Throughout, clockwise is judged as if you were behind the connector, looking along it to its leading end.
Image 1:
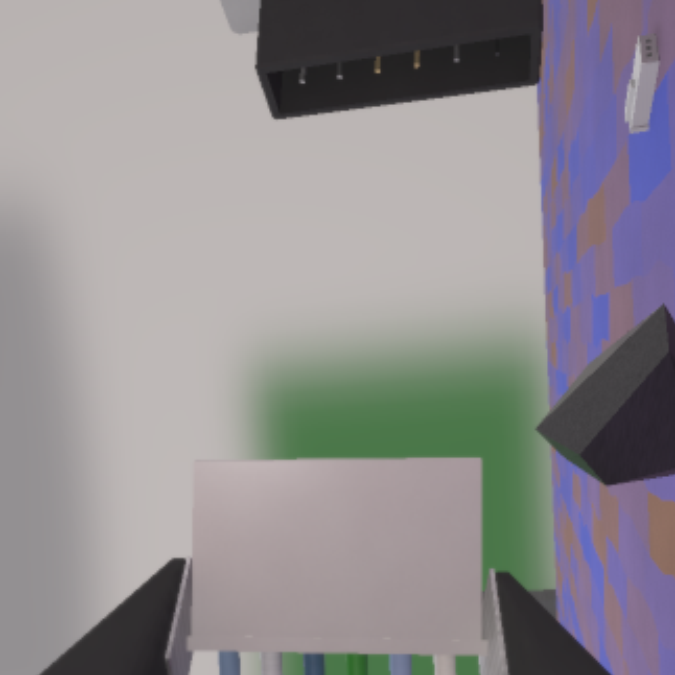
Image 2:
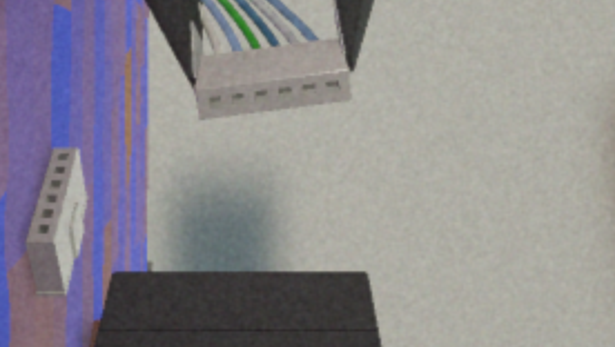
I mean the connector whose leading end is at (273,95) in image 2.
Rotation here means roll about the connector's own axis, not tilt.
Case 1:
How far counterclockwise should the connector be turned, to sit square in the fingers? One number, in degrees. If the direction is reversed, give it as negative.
-2
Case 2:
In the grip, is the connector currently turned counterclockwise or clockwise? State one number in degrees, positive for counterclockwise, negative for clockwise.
+2
